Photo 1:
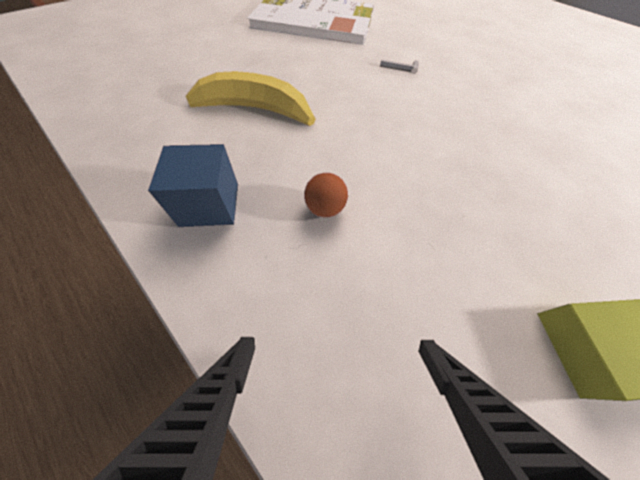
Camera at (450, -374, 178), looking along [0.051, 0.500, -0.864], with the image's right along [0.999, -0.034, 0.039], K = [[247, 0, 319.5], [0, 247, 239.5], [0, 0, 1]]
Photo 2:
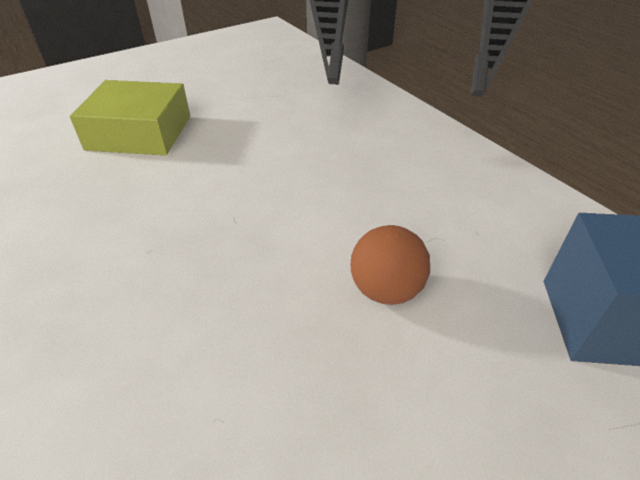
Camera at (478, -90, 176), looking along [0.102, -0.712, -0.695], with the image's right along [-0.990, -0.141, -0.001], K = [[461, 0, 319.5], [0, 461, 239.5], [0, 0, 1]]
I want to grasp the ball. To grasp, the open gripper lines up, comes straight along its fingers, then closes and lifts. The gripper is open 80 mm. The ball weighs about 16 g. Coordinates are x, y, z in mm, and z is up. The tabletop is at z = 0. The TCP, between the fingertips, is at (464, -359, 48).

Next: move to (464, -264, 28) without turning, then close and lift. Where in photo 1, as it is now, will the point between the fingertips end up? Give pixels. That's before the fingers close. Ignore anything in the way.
(325, 211)

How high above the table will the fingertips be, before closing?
28 mm

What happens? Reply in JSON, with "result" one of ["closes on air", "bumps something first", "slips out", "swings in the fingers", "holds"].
{"result": "closes on air"}

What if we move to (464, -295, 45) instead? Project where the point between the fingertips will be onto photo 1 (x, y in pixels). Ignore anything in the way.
(330, 235)

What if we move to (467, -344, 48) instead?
(339, 313)

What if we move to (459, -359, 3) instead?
(322, 354)

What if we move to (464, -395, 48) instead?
(343, 438)

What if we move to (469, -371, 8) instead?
(339, 374)

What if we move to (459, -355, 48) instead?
(325, 336)

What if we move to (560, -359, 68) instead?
(558, 331)

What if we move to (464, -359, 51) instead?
(338, 343)
